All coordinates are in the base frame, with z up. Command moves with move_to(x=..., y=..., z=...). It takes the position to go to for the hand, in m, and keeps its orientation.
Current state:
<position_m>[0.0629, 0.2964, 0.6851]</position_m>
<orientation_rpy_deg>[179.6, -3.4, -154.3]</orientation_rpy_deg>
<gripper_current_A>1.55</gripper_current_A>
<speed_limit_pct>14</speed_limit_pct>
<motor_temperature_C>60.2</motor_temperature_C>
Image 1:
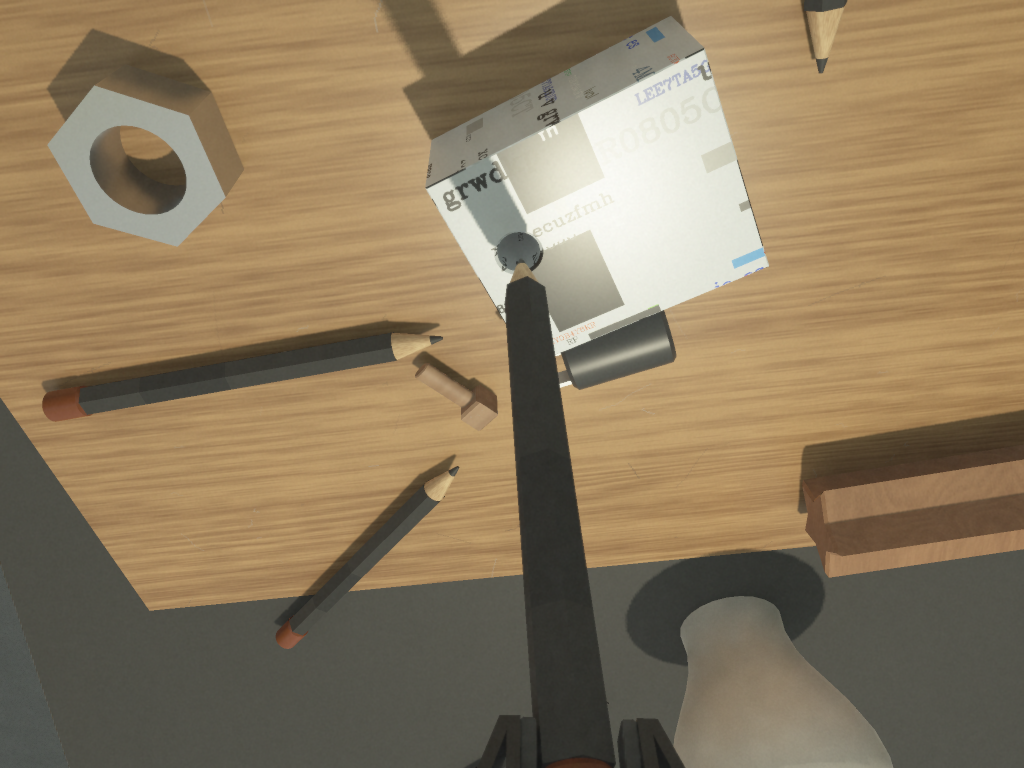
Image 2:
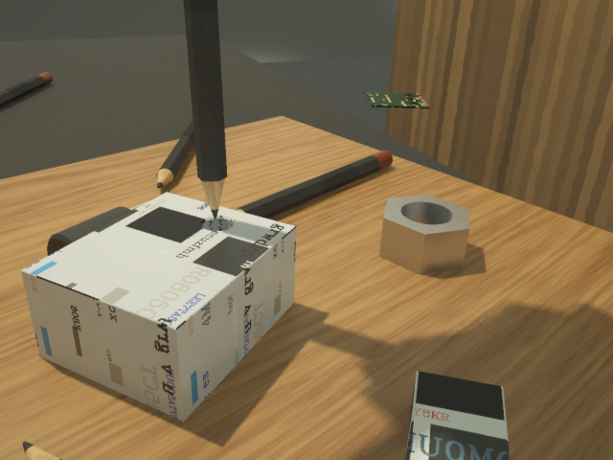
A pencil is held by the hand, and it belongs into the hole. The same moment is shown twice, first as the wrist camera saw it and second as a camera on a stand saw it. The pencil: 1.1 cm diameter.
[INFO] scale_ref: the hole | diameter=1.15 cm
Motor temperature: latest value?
60.2 C
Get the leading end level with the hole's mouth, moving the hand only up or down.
move_to(x=0.0629, y=0.2964, z=0.6832)
